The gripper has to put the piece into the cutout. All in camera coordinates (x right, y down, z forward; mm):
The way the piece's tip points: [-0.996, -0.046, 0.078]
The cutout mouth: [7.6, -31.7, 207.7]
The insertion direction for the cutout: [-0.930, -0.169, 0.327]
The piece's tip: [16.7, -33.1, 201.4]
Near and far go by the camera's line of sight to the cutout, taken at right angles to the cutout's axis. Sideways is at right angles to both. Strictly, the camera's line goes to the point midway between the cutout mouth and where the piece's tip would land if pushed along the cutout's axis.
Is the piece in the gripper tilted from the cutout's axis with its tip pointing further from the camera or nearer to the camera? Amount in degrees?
Nearer, 16 degrees
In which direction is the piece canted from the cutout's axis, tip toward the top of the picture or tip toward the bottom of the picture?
Down
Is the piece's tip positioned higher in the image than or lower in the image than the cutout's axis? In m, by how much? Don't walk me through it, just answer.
Higher, 0.0035 m
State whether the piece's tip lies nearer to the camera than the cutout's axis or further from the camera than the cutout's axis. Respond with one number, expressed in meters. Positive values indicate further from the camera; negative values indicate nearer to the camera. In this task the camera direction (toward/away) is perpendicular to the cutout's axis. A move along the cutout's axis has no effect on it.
-0.0025
